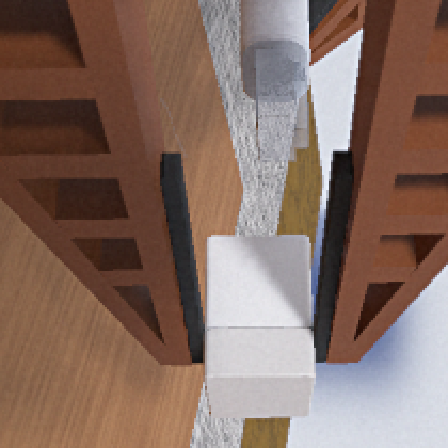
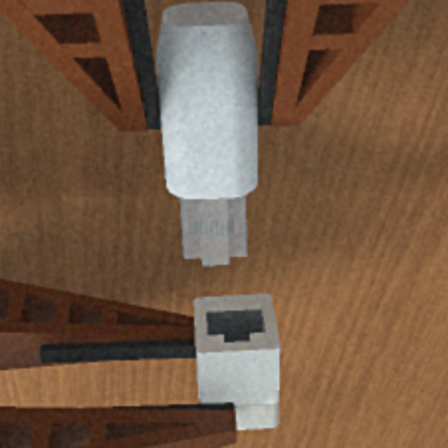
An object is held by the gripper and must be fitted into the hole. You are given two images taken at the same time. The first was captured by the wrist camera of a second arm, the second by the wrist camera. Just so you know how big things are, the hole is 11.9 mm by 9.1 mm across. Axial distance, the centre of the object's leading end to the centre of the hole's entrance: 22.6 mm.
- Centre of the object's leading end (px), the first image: (276, 140)
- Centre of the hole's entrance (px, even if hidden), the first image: (258, 264)
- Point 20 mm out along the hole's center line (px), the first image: (256, 167)
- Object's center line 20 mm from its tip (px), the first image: (274, 51)
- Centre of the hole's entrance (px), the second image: (235, 322)
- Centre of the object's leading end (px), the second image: (215, 247)
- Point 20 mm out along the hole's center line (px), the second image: (233, 245)
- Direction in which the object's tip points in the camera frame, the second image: [0.05, 0.84, 0.54]
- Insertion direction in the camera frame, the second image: [0.04, 0.84, 0.53]
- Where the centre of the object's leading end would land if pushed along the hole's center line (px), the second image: (218, 334)
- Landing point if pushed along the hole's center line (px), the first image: (279, 251)
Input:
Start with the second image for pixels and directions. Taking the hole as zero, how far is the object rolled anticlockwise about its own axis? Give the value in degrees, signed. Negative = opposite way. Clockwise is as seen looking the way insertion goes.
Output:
-2.1
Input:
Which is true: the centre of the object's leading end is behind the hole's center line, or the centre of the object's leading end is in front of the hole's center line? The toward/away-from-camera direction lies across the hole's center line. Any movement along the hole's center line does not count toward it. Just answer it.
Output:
In front
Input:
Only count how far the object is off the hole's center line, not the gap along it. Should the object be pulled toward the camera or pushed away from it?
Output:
pushed
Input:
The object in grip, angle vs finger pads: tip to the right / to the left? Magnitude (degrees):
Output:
0.7 degrees right
